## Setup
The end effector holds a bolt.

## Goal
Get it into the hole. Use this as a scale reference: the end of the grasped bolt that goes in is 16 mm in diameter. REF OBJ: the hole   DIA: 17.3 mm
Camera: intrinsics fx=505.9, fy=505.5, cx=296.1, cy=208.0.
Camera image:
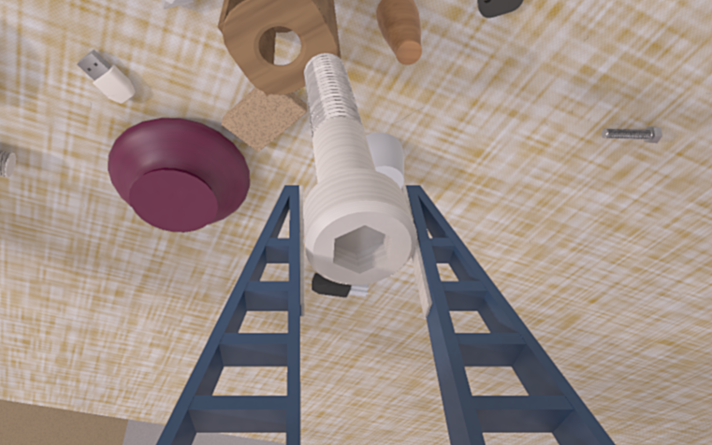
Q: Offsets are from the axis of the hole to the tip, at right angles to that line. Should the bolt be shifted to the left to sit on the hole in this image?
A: Yes
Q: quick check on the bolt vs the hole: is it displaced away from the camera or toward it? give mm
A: toward the camera, 1.0 mm
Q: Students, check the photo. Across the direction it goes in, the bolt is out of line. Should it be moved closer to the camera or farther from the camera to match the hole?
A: Farther
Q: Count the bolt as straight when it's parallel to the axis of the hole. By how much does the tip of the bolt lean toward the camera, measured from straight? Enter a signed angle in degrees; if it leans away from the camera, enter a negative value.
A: -8°
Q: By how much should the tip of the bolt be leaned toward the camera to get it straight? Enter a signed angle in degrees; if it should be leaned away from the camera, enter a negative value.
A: 8°
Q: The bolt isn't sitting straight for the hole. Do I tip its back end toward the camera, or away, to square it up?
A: Away
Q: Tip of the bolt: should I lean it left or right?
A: Right.
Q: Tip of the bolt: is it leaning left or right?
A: Left.
